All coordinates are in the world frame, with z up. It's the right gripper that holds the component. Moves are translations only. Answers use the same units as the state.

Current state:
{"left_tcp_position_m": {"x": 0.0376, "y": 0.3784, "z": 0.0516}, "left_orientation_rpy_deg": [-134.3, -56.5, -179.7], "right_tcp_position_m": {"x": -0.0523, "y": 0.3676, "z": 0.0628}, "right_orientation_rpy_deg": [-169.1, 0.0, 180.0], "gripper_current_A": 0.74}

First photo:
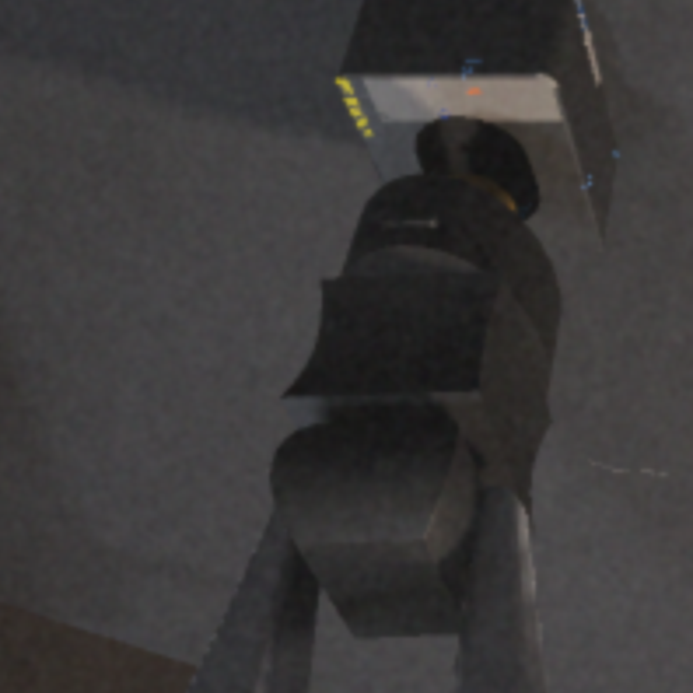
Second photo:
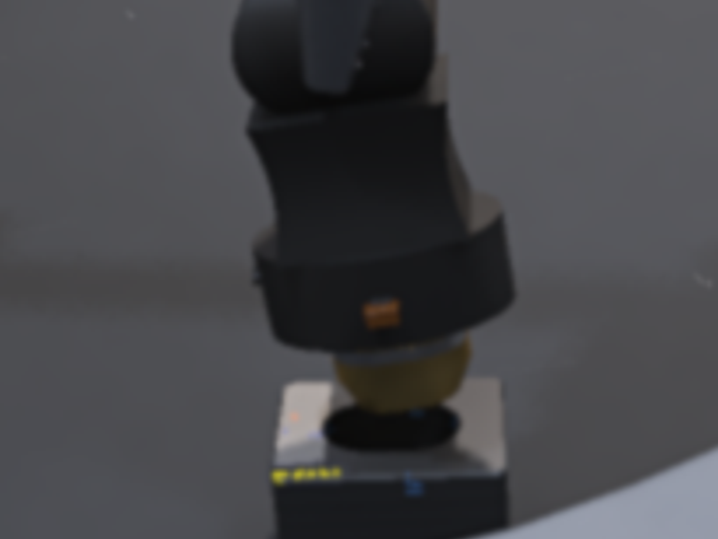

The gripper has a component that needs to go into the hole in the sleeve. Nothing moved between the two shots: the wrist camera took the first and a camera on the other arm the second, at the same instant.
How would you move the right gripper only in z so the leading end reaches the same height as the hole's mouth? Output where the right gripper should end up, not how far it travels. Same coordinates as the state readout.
{"x": -0.0523, "y": 0.3676, "z": 0.0581}

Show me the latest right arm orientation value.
[-169.1, 0.0, 180.0]
